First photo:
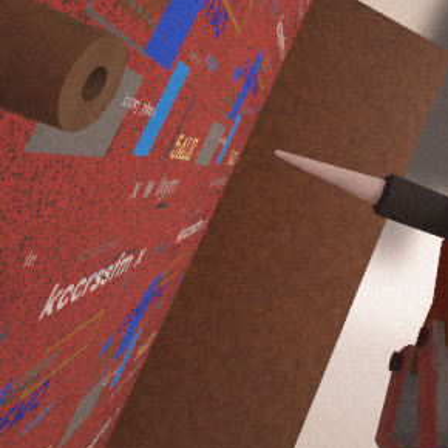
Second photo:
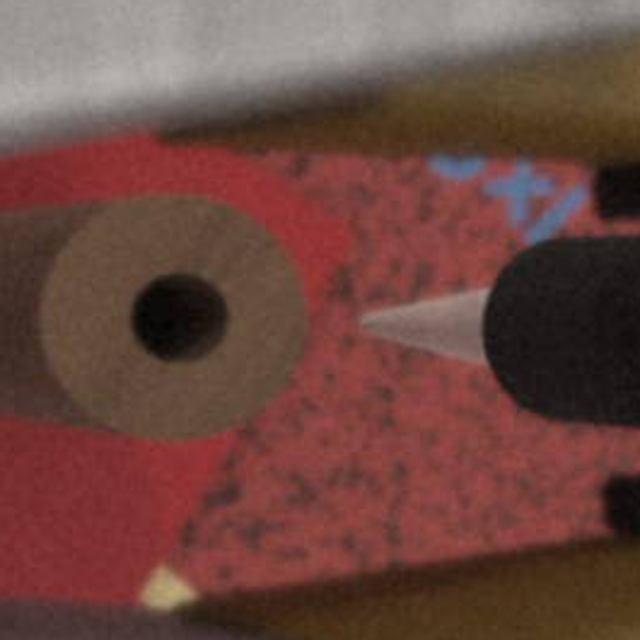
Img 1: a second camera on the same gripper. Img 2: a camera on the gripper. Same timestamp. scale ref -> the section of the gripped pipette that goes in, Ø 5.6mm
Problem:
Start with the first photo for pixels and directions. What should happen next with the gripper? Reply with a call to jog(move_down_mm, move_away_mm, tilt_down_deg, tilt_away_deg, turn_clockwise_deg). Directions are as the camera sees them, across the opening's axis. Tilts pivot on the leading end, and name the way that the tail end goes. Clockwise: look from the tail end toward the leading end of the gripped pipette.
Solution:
jog(0.2, -0.2, 0, 0, 0)
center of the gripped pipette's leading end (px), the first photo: [275, 152]
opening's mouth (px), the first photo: [95, 84]
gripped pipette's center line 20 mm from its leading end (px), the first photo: [374, 190]
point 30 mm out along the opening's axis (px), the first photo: [283, 156]
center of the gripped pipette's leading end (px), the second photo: [367, 323]
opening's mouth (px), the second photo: [180, 318]
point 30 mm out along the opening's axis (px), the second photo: [375, 323]
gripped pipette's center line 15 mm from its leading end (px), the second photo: [496, 327]
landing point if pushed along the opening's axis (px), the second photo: [184, 319]
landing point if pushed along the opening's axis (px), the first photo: [96, 83]
